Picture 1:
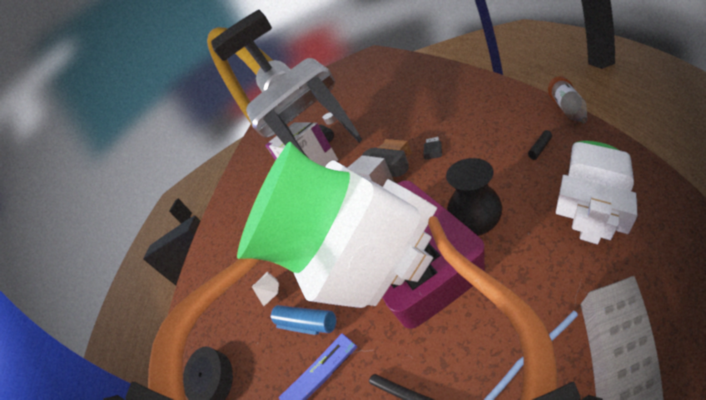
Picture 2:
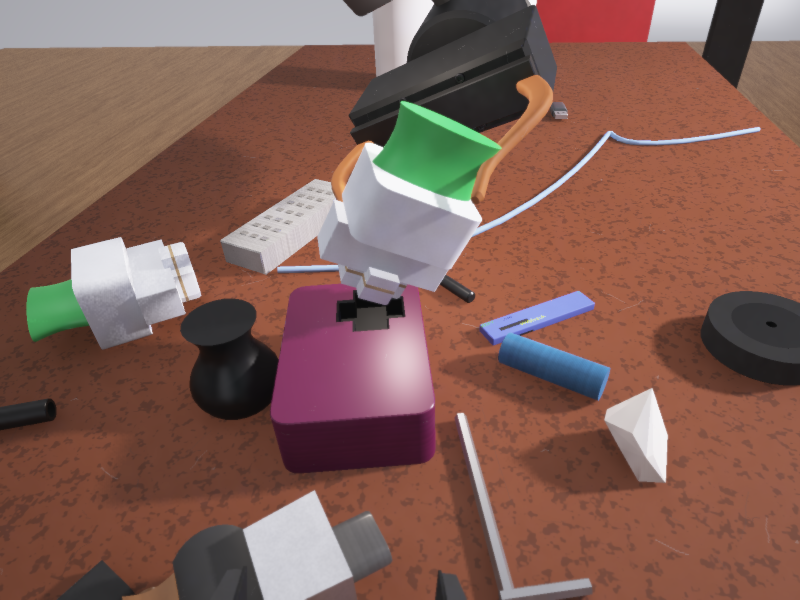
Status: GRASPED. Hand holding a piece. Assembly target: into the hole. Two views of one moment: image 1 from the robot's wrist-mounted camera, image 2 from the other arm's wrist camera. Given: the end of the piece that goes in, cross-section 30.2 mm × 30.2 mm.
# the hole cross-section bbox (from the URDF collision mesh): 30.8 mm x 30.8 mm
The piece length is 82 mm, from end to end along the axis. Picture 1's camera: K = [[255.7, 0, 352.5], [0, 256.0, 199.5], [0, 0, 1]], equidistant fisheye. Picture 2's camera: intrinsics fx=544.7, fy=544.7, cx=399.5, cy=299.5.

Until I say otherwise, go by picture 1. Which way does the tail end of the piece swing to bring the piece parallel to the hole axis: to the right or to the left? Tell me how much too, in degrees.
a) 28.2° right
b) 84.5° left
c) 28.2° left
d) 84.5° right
a
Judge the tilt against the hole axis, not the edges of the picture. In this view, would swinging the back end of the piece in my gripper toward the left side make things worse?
Yes
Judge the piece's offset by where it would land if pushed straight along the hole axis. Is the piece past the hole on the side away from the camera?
No
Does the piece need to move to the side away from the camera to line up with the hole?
Yes
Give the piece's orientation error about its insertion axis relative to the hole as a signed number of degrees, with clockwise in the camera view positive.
-8.0°
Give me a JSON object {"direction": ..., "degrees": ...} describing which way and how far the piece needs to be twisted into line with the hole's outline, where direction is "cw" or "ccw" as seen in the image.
{"direction": "cw", "degrees": 8.0}
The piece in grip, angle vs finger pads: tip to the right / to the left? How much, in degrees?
right, 49.3°
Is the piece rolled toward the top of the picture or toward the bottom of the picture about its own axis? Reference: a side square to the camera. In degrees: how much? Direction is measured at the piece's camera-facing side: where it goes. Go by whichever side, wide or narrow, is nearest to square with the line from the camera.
down, 17.7°
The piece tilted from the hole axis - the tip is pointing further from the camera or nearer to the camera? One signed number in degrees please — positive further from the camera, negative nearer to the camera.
6.9
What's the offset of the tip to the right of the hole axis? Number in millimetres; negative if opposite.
1.1
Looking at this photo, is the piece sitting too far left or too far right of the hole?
It's sitting too far right.
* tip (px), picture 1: (408, 254)
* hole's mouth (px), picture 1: (410, 262)
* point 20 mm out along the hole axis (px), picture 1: (400, 242)
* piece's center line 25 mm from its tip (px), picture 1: (376, 244)
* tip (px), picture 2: (367, 282)
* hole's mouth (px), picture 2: (370, 308)
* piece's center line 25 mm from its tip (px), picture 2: (390, 240)
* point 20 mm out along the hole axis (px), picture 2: (367, 274)
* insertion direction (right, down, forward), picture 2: [0.04, 0.80, 0.60]
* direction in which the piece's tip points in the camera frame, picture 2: [-0.44, 0.74, 0.50]
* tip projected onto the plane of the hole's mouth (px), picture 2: (369, 303)
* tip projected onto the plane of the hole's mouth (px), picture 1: (414, 266)
